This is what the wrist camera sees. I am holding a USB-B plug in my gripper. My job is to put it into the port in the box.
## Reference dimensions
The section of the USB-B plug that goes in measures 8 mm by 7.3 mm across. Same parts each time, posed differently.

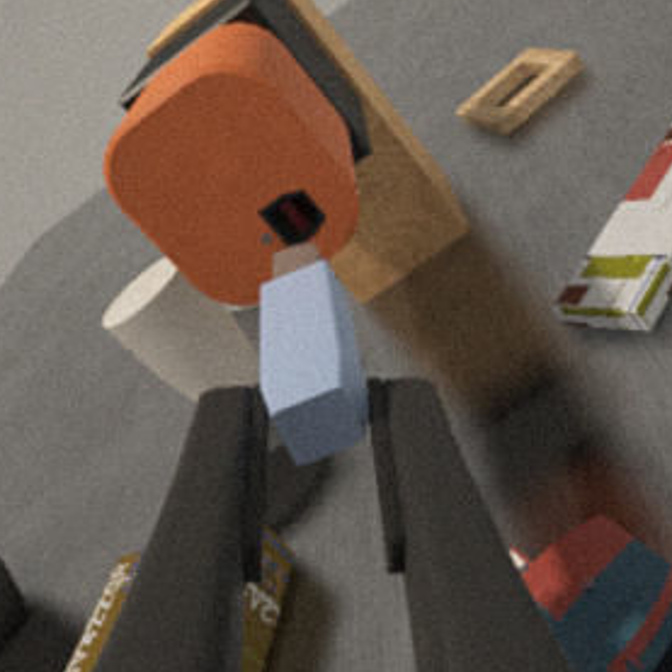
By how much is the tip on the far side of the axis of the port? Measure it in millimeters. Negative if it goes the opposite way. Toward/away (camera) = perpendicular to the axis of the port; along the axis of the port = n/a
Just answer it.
2

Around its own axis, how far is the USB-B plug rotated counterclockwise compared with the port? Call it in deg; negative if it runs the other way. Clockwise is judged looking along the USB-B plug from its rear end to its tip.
-15
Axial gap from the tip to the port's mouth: 16 mm

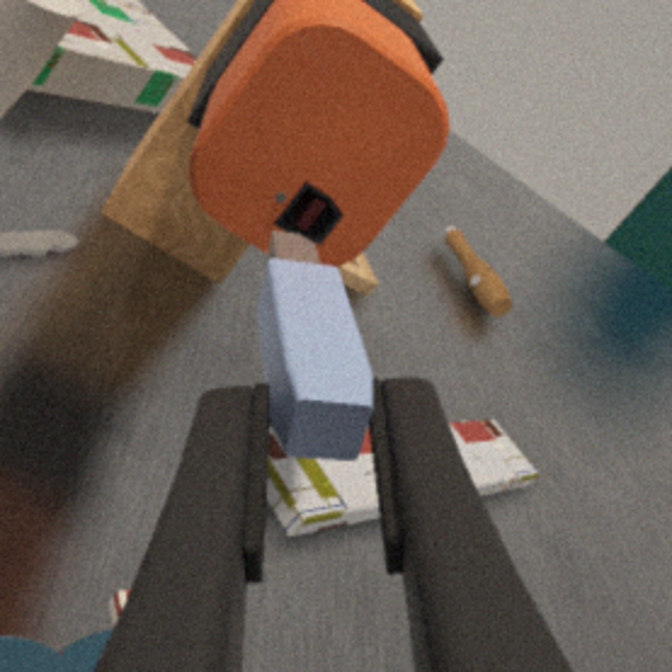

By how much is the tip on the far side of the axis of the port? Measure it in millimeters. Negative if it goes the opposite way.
1

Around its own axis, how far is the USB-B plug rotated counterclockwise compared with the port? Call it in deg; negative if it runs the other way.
23
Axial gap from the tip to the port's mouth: 13 mm

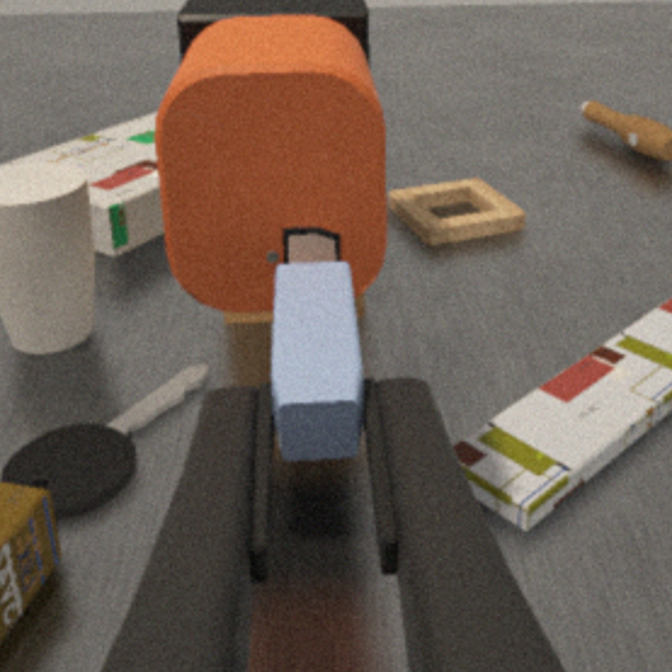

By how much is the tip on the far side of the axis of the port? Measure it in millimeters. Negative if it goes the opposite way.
0

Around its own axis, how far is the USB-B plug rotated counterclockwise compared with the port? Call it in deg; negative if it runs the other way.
0
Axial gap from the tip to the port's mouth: 0 mm

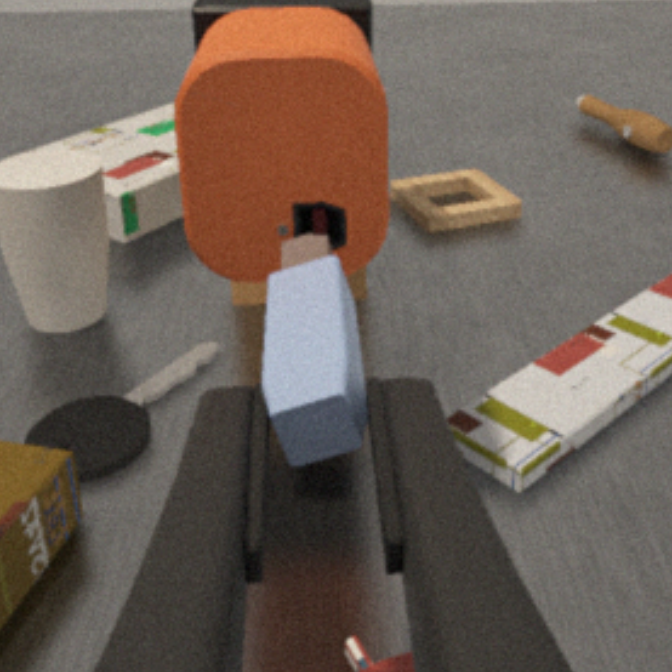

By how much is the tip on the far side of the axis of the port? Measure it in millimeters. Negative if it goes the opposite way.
0

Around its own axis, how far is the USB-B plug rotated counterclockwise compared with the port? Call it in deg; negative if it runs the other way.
16
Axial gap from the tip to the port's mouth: 12 mm

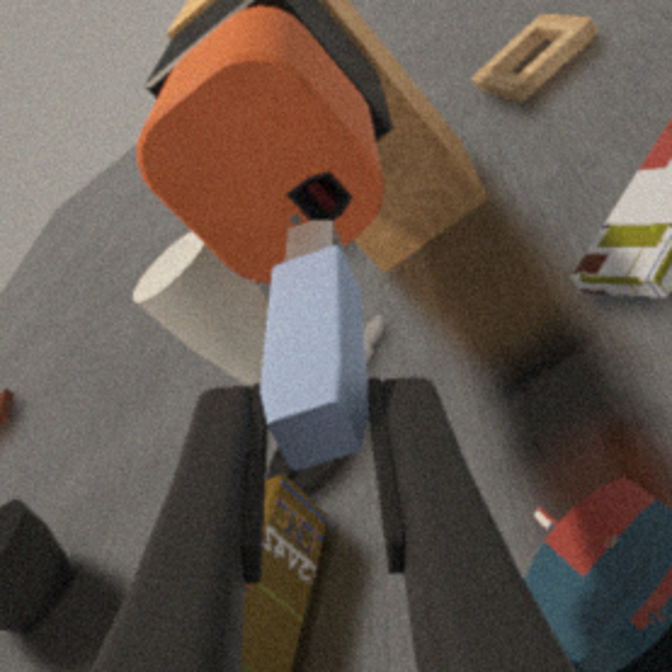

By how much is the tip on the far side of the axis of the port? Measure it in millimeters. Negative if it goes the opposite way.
-3

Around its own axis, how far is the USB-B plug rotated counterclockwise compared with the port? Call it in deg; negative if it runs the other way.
-18
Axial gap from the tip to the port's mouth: 23 mm

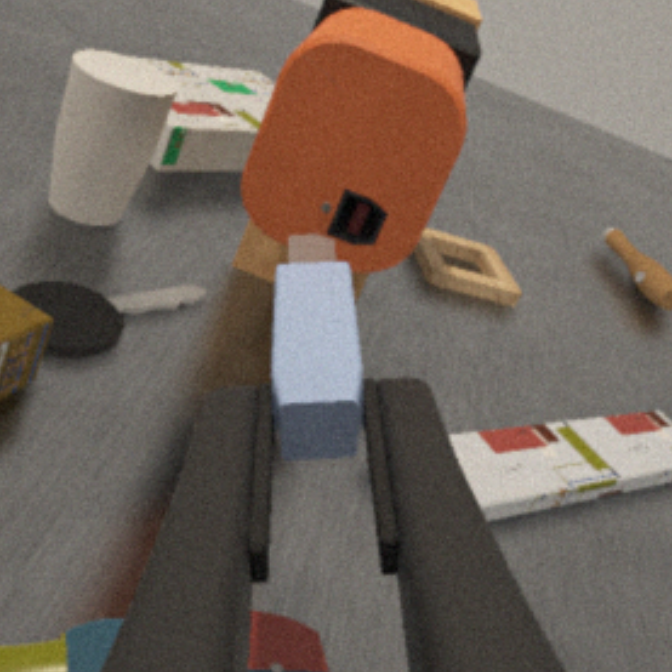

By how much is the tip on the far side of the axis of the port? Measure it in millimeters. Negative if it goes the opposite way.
-1

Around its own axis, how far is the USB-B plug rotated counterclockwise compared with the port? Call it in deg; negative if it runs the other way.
23
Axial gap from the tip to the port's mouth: 24 mm

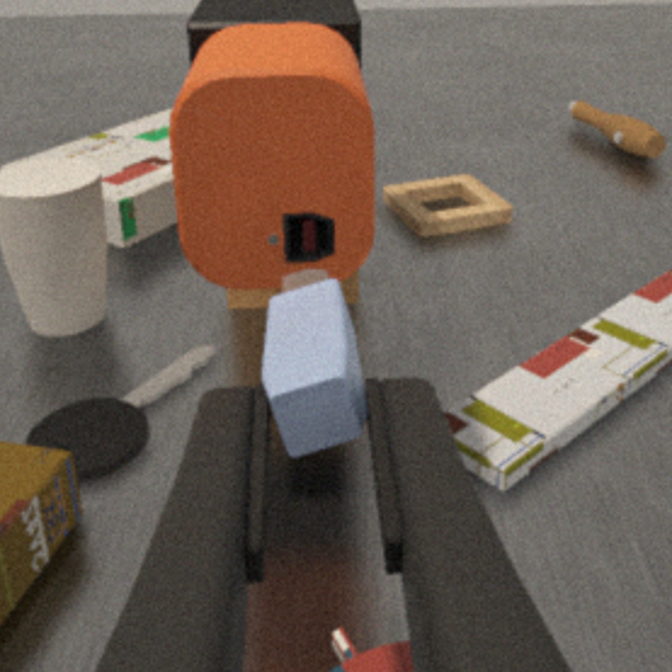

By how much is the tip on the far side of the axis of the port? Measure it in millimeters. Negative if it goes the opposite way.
2

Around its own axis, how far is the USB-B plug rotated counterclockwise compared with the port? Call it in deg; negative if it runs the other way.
15
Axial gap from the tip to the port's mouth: 18 mm

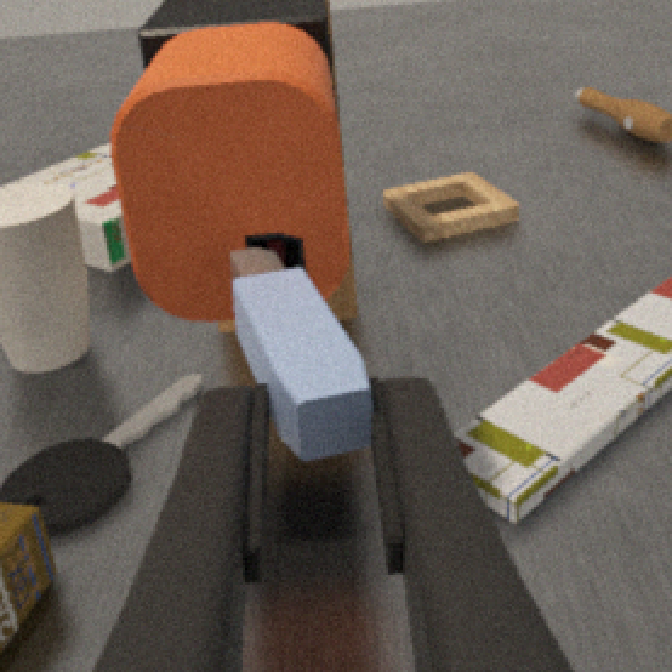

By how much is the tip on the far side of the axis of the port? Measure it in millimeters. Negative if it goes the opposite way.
1

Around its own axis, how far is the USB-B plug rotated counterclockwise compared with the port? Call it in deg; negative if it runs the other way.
-4
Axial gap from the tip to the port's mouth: 3 mm
